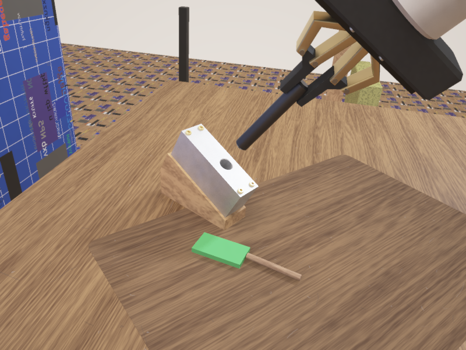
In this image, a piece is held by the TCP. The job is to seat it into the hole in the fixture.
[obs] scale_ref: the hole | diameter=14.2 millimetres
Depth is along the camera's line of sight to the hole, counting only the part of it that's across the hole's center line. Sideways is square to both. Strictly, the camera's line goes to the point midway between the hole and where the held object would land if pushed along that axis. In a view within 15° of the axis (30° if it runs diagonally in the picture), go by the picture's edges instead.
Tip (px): (240, 146)
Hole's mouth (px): (226, 164)
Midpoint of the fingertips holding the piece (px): (291, 94)
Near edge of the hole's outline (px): (223, 168)
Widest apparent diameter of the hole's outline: 13 px
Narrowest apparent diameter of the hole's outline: 9 px
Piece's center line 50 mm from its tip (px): (274, 112)
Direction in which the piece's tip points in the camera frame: [-0.62, 0.59, 0.52]
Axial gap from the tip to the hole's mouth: 29.4 mm
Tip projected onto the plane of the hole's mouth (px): (228, 164)

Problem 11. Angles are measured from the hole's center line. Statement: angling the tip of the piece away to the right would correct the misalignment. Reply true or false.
true

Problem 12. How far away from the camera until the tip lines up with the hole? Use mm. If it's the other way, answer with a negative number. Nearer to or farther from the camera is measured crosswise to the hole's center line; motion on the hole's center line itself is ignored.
-1.5

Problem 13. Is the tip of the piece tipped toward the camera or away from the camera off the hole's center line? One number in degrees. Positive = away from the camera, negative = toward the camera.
-11

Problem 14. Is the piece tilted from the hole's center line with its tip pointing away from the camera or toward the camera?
Toward
